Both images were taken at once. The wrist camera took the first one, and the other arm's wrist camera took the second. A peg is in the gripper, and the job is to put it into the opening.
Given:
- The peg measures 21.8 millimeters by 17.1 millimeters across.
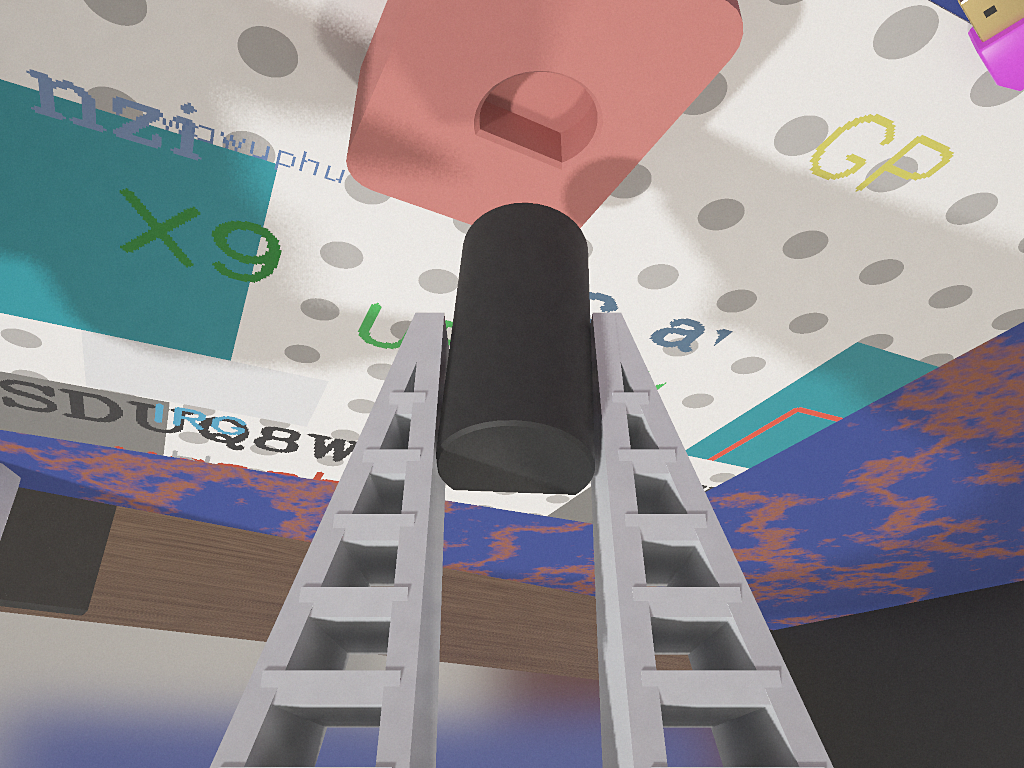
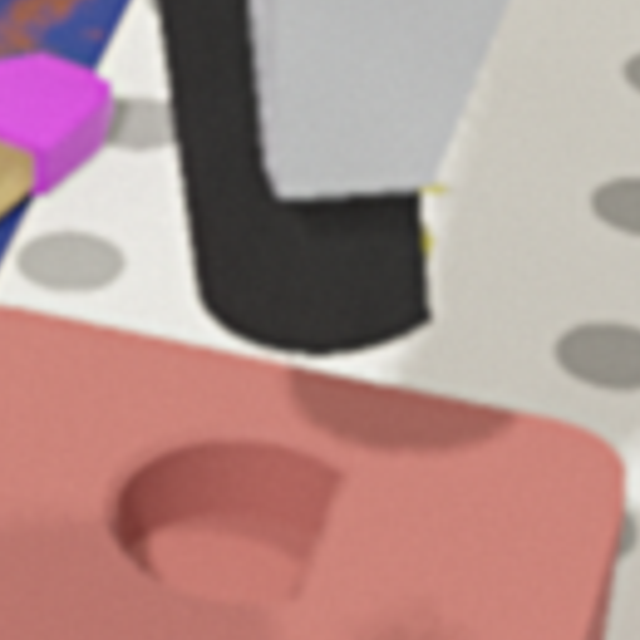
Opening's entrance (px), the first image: (538, 126)
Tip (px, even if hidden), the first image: (525, 252)
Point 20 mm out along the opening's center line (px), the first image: (540, 207)
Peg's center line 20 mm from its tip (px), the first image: (521, 336)
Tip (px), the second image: (329, 273)
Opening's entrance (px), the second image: (244, 511)
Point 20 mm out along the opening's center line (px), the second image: (258, 319)
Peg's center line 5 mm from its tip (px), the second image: (323, 224)
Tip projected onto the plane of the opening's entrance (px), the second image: (307, 525)
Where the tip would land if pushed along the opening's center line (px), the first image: (524, 146)
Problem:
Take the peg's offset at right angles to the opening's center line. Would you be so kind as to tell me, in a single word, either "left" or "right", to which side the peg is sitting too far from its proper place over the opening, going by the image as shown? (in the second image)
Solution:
right
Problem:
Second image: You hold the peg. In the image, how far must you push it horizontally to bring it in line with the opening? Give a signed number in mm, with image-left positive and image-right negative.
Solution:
+5.4 mm
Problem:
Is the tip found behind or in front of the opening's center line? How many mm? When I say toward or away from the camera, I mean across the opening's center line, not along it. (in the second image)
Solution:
1.2 mm in front
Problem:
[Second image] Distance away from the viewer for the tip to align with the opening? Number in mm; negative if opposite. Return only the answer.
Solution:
1.2
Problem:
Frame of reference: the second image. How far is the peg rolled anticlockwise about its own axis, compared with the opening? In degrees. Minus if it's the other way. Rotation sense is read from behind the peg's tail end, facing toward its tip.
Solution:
27.6
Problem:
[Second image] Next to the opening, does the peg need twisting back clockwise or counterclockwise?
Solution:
clockwise
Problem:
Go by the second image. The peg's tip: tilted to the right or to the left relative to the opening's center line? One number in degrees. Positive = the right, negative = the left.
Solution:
8.5
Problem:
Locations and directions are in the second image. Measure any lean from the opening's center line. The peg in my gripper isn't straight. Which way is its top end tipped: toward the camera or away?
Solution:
Toward the camera.
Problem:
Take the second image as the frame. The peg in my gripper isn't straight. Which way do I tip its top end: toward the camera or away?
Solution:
Away from the camera.
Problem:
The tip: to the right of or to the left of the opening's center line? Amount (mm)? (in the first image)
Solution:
2.7 mm left
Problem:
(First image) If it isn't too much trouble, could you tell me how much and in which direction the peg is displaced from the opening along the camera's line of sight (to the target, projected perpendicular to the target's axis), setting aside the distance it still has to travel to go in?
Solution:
4.8 mm away from the camera
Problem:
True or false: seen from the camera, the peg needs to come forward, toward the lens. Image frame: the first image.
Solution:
True
